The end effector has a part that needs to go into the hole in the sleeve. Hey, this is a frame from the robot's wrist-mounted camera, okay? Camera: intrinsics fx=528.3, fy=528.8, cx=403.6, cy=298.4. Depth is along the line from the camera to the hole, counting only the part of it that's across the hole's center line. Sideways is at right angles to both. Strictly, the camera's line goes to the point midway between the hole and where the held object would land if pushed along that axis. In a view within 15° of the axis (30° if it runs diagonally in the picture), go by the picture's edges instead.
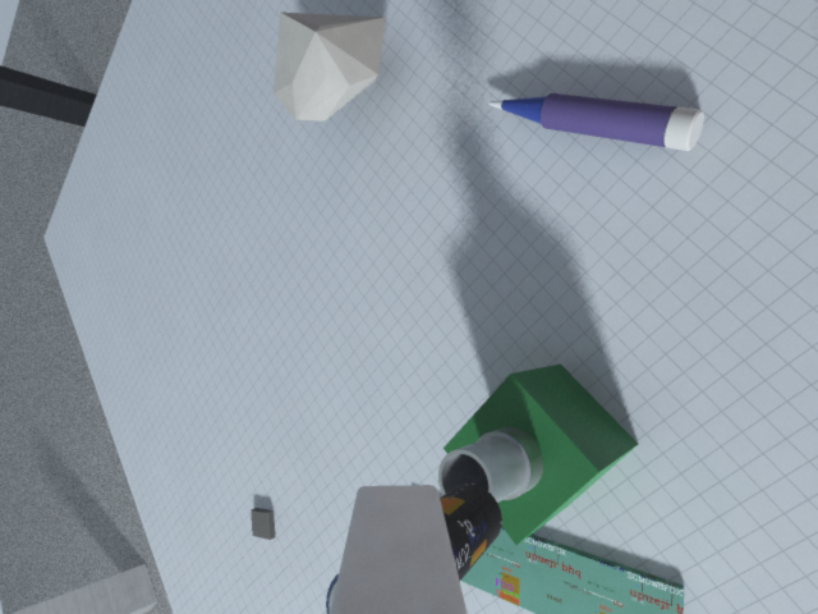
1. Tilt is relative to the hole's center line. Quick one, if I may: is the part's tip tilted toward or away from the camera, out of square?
Away
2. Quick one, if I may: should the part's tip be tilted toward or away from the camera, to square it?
Toward
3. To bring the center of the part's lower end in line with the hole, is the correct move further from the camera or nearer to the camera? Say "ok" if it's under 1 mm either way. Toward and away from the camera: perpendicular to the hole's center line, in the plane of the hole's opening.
further
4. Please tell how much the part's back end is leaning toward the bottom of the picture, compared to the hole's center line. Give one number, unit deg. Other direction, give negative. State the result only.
5
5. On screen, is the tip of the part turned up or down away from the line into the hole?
up
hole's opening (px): (464, 482)
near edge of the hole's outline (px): (484, 471)
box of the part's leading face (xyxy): [444, 483, 502, 546]
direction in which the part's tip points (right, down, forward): [0.46, 0.04, 0.89]
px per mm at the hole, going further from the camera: 2.1
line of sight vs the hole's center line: 36°
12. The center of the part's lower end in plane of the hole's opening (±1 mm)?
no
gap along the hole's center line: 22.8 mm
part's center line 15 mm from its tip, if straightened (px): (447, 528)
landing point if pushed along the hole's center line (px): (504, 496)
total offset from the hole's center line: 17.5 mm
